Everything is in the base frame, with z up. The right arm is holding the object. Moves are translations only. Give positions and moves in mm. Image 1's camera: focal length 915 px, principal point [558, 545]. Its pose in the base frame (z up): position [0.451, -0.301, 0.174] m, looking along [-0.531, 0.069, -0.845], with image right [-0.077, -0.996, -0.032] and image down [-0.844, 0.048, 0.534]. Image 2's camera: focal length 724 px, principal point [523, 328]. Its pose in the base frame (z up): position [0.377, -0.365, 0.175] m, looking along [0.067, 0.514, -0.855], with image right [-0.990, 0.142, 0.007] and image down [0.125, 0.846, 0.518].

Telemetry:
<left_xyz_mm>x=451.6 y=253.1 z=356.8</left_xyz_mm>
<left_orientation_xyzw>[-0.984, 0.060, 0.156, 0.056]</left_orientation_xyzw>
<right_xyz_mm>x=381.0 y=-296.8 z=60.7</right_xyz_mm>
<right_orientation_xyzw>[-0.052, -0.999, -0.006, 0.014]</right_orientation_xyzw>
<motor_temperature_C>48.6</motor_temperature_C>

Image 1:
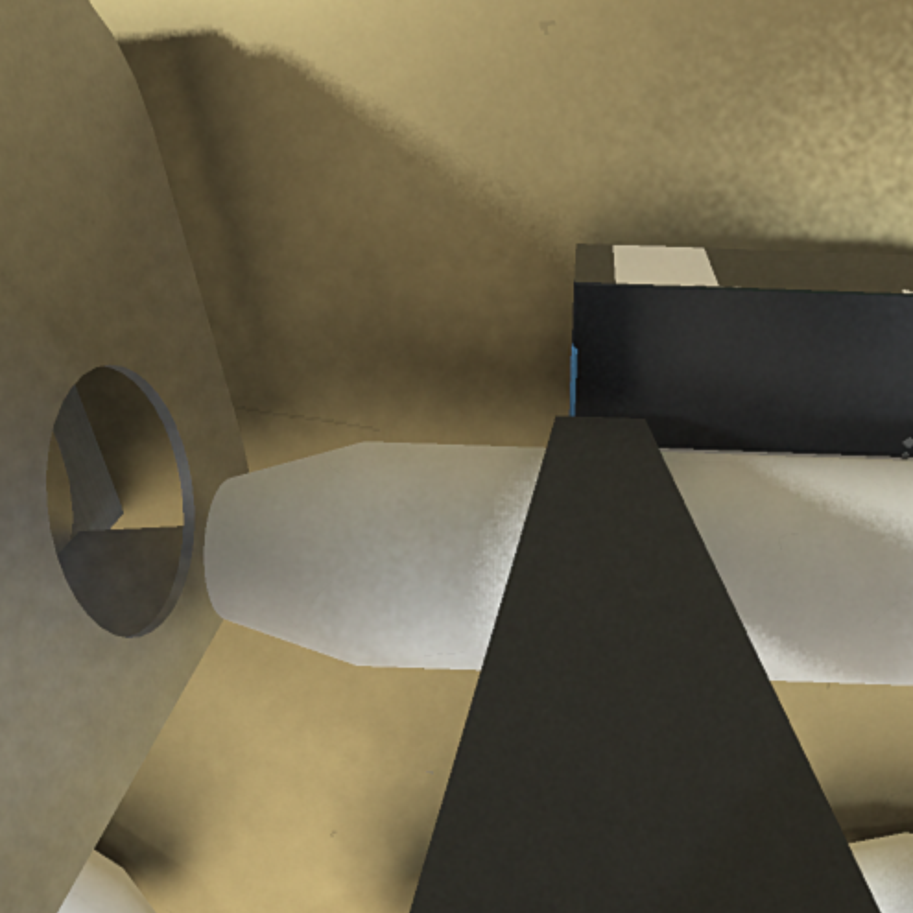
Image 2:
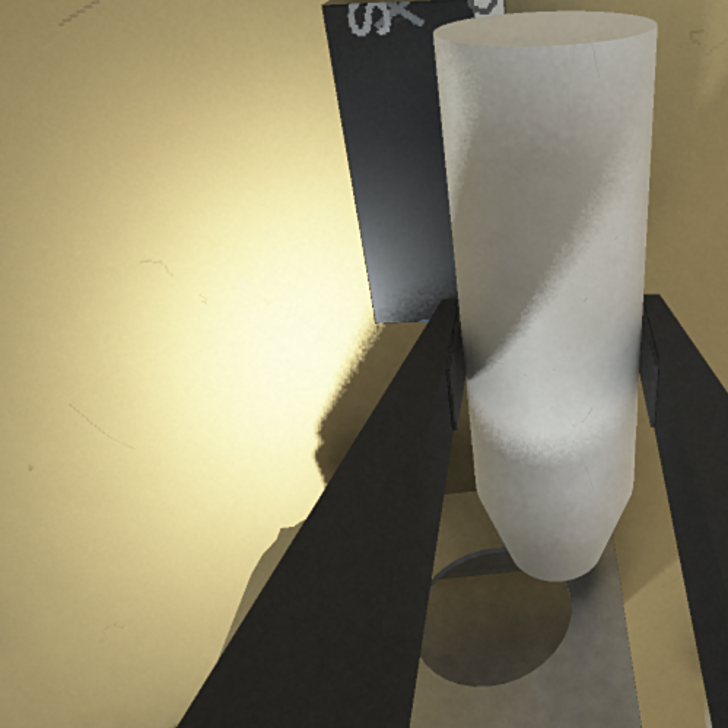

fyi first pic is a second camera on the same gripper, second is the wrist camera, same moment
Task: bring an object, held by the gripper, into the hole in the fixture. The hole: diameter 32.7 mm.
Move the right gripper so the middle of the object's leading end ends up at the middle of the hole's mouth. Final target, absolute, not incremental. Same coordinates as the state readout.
x=395.1 y=-292.1 z=72.0
